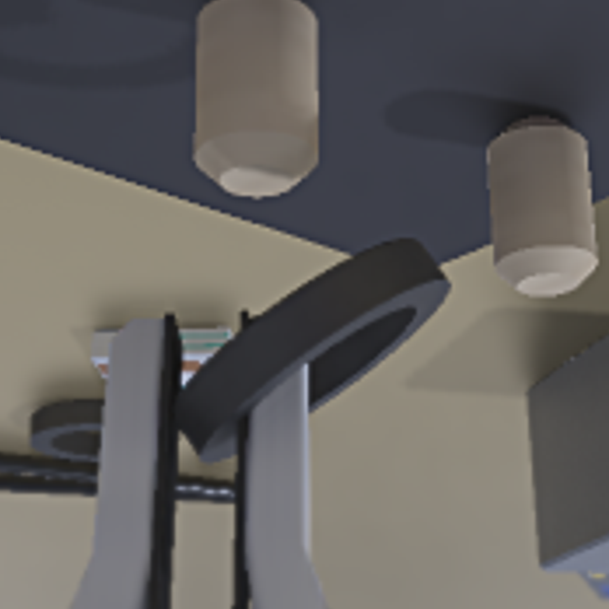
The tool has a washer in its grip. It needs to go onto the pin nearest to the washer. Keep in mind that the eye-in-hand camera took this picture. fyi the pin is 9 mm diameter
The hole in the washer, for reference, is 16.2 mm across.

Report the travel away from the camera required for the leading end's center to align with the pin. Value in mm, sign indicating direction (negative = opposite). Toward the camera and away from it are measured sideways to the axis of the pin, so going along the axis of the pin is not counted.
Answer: -7.9

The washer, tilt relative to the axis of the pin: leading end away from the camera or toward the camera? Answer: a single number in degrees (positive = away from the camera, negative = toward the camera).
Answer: -5

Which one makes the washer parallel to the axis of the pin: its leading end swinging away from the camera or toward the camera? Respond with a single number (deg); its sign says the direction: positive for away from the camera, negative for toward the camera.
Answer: 5

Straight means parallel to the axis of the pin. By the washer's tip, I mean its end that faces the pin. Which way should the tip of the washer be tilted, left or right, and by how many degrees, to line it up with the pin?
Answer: Right, 34 degrees

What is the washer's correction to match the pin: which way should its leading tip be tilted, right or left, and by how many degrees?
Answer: Right, 34 degrees

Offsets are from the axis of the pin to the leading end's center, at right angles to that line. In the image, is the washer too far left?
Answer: No

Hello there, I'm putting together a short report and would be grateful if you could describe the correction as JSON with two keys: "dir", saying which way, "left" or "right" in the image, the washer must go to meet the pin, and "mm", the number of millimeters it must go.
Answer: {"dir": "left", "mm": 2.9}

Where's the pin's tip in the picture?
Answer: (256, 181)

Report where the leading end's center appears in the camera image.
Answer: (297, 329)

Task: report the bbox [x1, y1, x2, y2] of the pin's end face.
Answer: [219, 165, 294, 196]

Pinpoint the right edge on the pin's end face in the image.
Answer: (294, 181)

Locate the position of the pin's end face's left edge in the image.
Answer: (219, 181)

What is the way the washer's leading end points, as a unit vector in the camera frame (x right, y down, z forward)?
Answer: [-0.58, -0.78, 0.22]

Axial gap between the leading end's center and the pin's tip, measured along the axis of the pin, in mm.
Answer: 8.5 mm

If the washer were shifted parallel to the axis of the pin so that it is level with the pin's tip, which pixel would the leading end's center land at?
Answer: (296, 225)

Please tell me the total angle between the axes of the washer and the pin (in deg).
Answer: 34
